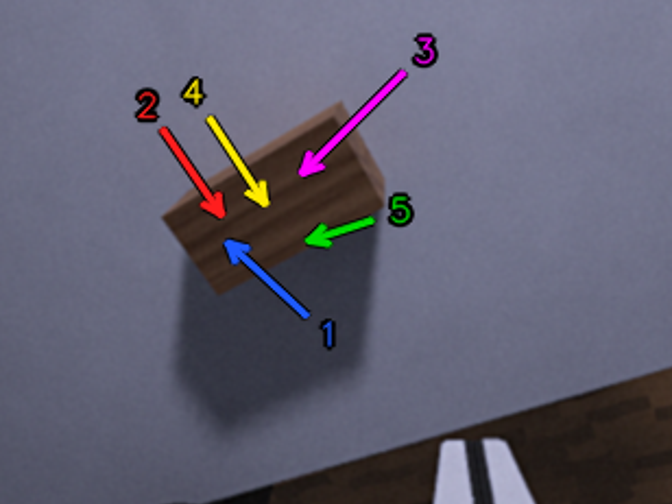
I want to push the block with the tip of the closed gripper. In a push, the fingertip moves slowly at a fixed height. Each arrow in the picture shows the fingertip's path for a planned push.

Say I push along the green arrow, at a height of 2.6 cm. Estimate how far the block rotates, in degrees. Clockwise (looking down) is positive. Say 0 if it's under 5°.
0
